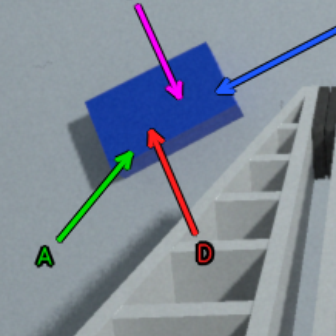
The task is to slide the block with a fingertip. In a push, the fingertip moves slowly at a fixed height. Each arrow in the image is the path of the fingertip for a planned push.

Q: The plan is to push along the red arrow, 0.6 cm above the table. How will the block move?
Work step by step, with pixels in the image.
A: The push goes from [195, 233] to [151, 131].
In the image, it goes mostly up.
The center of mass is at [166, 109].
The push's line passes left of the center of mass.
Pushing up, left of the center of mass, turns it clockwise.
Answer: It slides, and turns clockwise by about 25° (seen from above).
